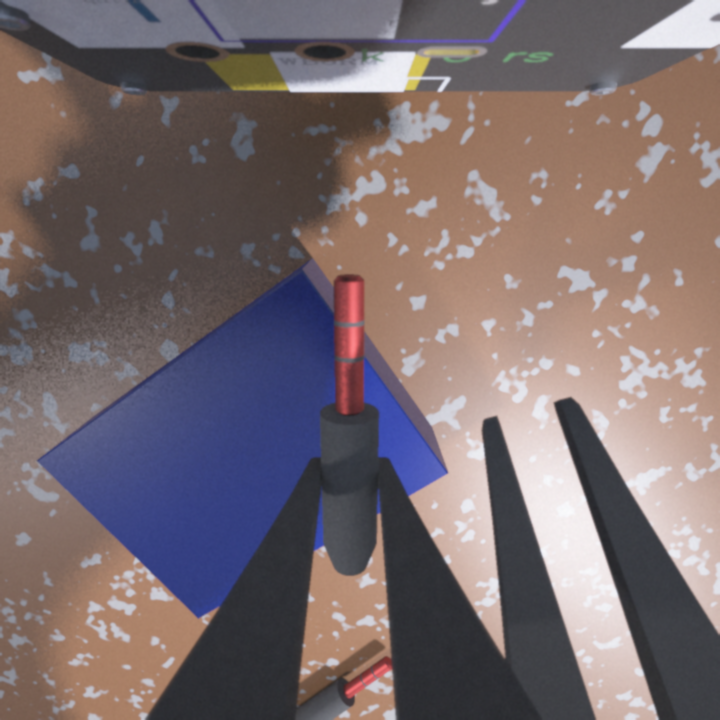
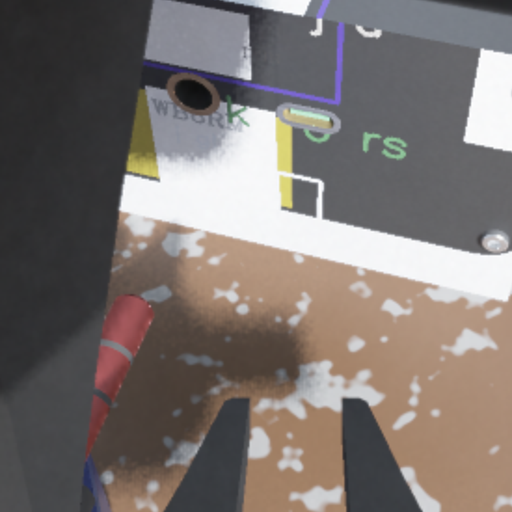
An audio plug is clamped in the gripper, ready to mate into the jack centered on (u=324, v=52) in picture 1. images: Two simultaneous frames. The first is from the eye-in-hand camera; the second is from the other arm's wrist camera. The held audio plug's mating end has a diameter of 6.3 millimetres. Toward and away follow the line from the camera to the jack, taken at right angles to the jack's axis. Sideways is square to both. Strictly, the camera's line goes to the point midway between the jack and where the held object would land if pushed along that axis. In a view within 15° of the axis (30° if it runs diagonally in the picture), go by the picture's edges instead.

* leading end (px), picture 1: (348, 275)
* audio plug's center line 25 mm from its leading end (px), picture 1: (349, 391)
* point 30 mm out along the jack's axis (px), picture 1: (328, 247)
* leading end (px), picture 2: (136, 303)
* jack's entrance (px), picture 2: (193, 94)
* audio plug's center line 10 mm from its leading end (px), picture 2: (110, 357)
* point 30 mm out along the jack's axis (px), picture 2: (122, 228)
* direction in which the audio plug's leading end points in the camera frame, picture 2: [0.28, -0.73, 0.62]
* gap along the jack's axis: 36.1 mm
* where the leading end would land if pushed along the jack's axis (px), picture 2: (216, 138)
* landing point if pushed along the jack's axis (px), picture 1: (348, 69)
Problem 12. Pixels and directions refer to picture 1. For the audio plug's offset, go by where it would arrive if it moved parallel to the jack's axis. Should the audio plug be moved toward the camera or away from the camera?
toward the camera
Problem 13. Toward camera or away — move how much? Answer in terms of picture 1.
9.4 mm toward the camera.
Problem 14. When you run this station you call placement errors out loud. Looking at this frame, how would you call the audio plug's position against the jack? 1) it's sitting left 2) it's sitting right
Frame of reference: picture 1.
2
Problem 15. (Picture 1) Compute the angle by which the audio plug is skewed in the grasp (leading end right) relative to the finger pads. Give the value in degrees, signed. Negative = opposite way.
0
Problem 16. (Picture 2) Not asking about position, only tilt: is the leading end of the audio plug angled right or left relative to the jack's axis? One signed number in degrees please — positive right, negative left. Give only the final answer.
0
